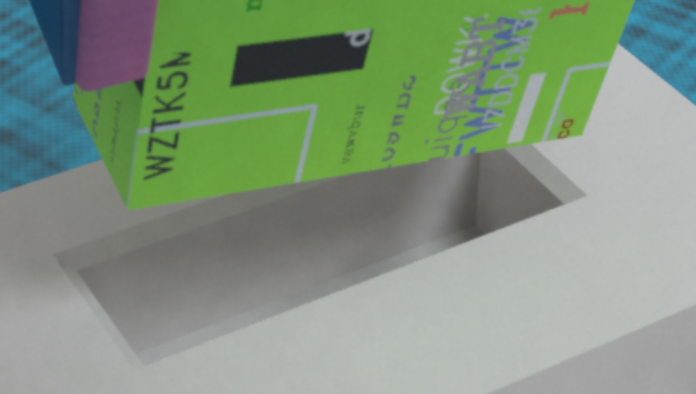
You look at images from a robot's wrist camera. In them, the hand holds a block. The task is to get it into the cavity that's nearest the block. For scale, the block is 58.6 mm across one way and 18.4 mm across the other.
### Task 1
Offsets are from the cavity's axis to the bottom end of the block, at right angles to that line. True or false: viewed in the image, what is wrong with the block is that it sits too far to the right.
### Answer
True
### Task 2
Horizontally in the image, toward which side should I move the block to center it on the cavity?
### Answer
The left.
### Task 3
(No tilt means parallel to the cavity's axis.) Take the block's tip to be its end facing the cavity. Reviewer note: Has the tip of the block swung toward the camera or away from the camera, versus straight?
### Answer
The tip has swung 5° away from the camera.
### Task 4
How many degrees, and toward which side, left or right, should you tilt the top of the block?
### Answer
11 degrees, left
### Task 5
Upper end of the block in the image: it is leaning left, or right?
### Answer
right
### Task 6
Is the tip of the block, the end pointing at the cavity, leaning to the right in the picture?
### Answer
No
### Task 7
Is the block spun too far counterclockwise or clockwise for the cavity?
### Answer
Clockwise
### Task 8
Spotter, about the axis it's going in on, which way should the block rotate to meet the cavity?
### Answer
Counterclockwise
